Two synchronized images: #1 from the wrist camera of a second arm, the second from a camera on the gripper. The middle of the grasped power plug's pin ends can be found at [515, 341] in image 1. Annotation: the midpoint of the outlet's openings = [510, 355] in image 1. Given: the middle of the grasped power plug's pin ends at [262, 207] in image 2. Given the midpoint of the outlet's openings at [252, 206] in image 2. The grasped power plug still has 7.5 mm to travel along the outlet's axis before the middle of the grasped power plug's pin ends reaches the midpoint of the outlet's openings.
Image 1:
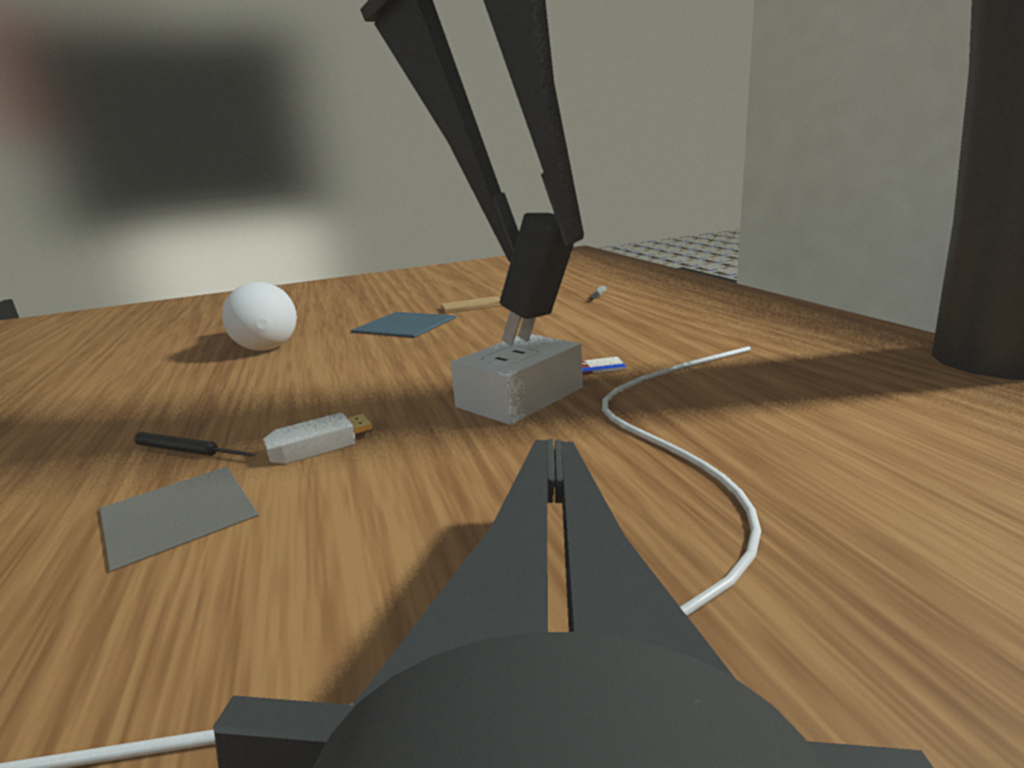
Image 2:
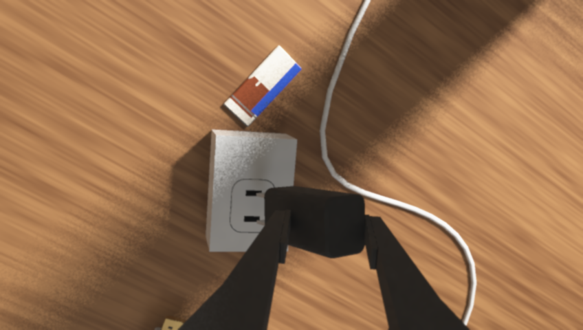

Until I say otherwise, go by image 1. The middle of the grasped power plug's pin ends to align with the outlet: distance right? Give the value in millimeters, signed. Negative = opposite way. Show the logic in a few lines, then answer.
Leading end at [515, 341], outlet at [510, 355]
Gap along the axis ≈ 7.5 mm
Pushed straight in, it lands at [516, 355]
Its miss has a component of 6.1 px right
Scale that way ≈ 2.01 px/mm
Offset = 6.1 / 2.01 = 3.0 mm
So: -3.0
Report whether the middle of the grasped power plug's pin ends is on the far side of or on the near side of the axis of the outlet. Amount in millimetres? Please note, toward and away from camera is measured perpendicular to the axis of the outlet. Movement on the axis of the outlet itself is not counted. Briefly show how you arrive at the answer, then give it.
Image 1: leading end at [515, 341], outlet at [510, 355]
Image 2: leading end at [262, 207], outlet at [252, 206]
Let g be the gap along the axis, d the offset away from image 1's camera, and s the offset to the right in image 1
s ≈ 3.0 mm
In image 1 it looks 6.7 mm out along the axis: 0.95 g + 0.31 d = 6.7
In image 2 it looks 3.0 mm out along the axis: 0.3 g - 0.94 d - 0.15 s = 3.0
Solving: g = 7.5 mm, d = -1.3 mm
So: Near side, 1.3 mm
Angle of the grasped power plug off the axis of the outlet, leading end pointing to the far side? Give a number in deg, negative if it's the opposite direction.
+8
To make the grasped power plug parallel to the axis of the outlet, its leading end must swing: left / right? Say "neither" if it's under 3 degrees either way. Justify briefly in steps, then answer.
Leading end at [515, 341]
50 mm back along its center line: [544, 244]
If it were straight, that would be at [507, 237]
The difference has a component of 36.6 px right
At about 2.19 px/mm, that's 36.6 / 2.19 = 16.7 mm
Its rear end leans asin(16.7 / 50) = 20° that way, so its leading end points left
So: Right
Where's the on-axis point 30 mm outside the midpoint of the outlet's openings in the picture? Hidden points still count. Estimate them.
[505, 296]
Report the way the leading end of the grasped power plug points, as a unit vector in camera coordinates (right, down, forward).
[-0.27, 0.85, 0.46]
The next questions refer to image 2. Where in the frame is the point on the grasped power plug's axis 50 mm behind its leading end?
[327, 222]
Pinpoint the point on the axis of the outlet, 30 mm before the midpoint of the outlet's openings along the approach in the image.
[264, 223]
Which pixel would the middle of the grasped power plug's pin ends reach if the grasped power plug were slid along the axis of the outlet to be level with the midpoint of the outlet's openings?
[259, 203]
